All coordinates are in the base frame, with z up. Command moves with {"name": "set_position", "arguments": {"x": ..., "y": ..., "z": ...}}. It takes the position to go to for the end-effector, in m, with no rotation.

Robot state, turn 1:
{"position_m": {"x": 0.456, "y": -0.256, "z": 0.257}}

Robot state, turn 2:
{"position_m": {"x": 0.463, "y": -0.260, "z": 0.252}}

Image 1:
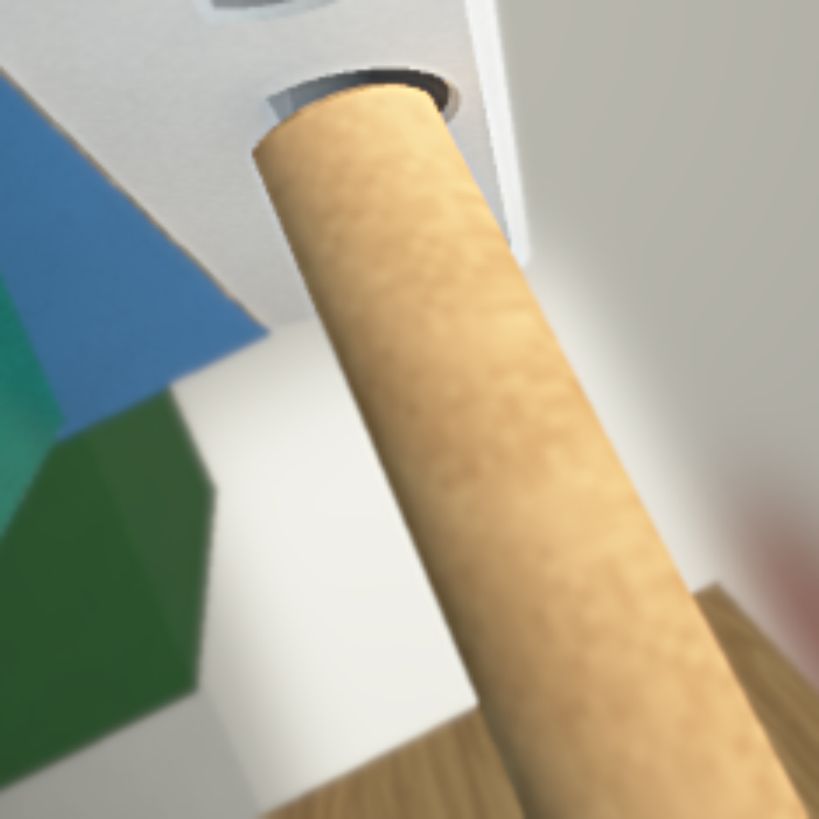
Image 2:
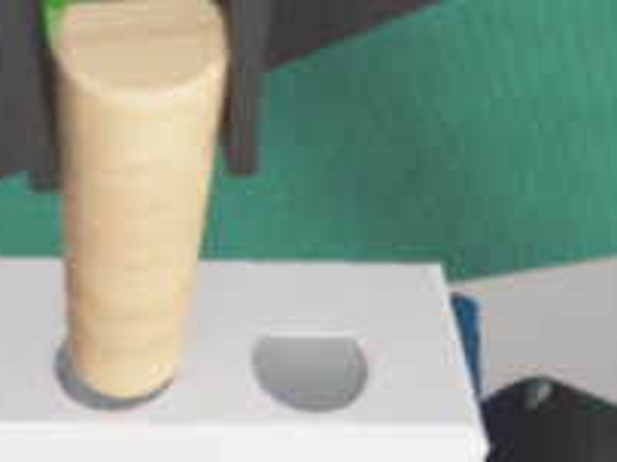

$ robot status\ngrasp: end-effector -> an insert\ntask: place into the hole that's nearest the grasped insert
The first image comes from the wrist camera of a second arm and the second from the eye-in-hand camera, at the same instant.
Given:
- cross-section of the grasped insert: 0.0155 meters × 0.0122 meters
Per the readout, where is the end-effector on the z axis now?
0.252
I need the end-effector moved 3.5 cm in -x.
{"name": "set_position", "arguments": {"x": 0.428, "y": -0.260, "z": 0.252}}
